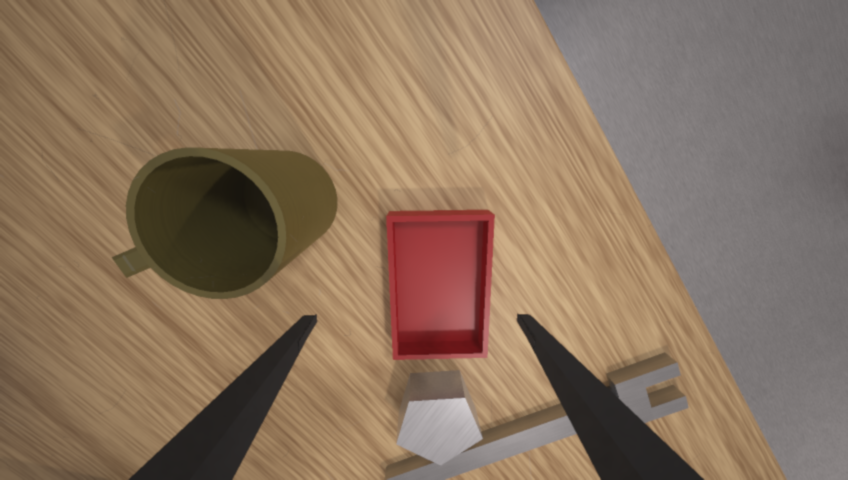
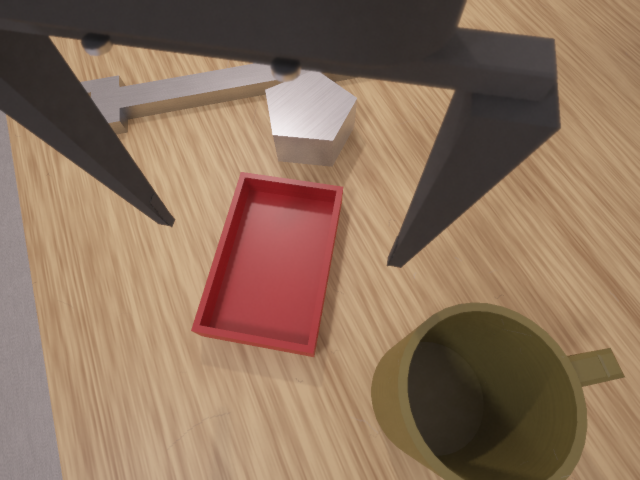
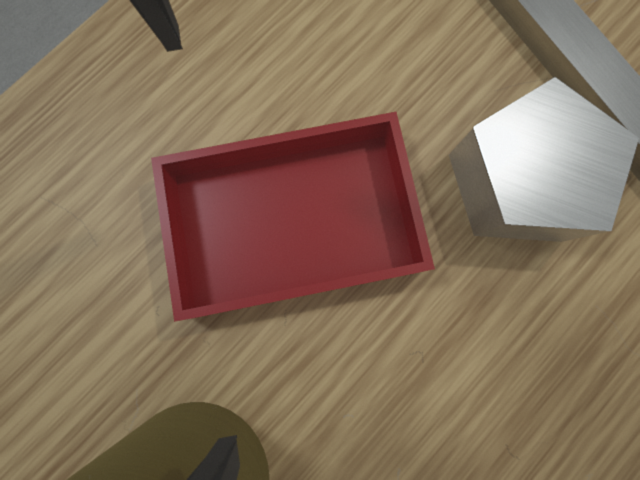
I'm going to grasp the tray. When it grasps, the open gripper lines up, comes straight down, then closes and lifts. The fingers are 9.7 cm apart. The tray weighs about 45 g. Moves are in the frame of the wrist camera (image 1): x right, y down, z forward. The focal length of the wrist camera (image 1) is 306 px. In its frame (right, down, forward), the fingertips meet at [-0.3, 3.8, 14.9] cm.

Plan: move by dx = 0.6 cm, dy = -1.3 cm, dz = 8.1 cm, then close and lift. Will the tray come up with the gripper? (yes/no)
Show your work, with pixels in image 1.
Open fingertips: [362, 273] and [491, 273]
Their height above the table: 0.9 cm
Way in: clear.
The fingers overlap it by 1.1 cm from their tips.
Width at the pads: 7.3 cm
Once gripped, the pads press on it head-on.
Weight: about 45 g
Center of mass: [439, 284], 1.1 cm horizontally from the middle of where it's gripped
The pads can hold that.
Answer: yes

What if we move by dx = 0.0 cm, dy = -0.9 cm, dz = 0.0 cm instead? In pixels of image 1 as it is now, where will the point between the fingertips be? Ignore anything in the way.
[417, 299]

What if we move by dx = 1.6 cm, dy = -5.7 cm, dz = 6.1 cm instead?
[442, 211]

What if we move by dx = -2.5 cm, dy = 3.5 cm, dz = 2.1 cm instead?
[373, 372]

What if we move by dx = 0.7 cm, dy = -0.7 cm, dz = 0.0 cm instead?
[432, 303]
